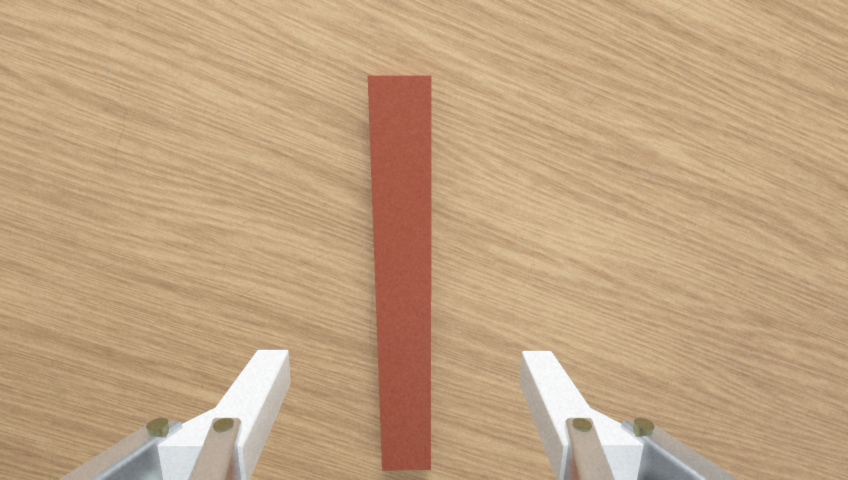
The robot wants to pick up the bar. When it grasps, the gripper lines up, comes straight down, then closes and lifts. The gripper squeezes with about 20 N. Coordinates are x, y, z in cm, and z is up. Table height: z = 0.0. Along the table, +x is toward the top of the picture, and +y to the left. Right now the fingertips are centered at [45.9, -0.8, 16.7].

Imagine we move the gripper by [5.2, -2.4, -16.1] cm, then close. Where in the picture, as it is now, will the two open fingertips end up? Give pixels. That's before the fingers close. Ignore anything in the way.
[385, 149] and [504, 152]

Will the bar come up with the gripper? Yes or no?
No
